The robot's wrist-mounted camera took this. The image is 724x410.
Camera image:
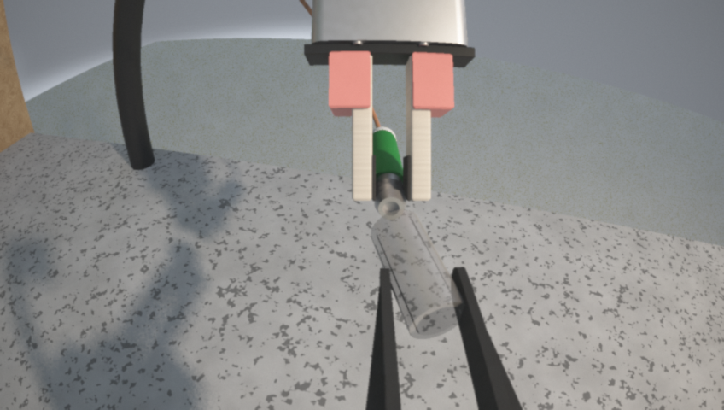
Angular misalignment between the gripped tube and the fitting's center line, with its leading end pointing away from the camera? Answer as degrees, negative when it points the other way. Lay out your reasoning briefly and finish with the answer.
Leading end at (395, 229)
30 mm back along its center line: (419, 281)
If it were straight, that would be at (401, 273)
The difference has a component of 12.2 px further from the camera
At about 1.97 px/mm, that's 12.2 / 1.97 = 6.2 mm
Its rear end leans asin(6.2 / 30) = 12° that way, so its leading end points nearer to the camera
=> -12
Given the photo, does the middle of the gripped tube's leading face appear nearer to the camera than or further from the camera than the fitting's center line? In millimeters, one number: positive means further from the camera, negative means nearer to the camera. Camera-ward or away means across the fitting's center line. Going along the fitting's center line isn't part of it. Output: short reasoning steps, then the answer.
Leading end at (395, 229), fitting at (391, 208)
Gap along the axis ≈ 27.1 mm
Pushed straight on, it lands at (391, 199)
Its miss has a component of 9.5 px nearer to the camera
Scale that way ≈ 1.73 px/mm
Offset = 9.5 / 1.73 = 5.5 mm
=> -5.5
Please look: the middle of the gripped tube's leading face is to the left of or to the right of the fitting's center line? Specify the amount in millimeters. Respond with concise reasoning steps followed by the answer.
Leading end at (395, 229), fitting at (391, 208)
Gap along the axis ≈ 27.1 mm
Pushed straight on, it lands at (391, 199)
Its miss has a component of 1.3 px to the right
Scale that way ≈ 2.0 px/mm
Offset = 1.3 / 2.0 = 0.6 mm
=> right, 0.6 mm
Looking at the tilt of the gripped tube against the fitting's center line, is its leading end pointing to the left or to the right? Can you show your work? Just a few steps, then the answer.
Leading end at (395, 229)
30 mm back along its center line: (419, 281)
If it were straight, that would be at (401, 273)
The difference has a component of 18.2 px to the right
At about 2.64 px/mm, that's 18.2 / 2.64 = 6.9 mm
Its rear end leans asin(6.9 / 30) = 13° that way, so its leading end points to the left
=> left
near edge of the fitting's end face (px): (389, 197)
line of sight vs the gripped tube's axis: 48 deg
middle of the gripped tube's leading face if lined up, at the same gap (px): (395, 239)
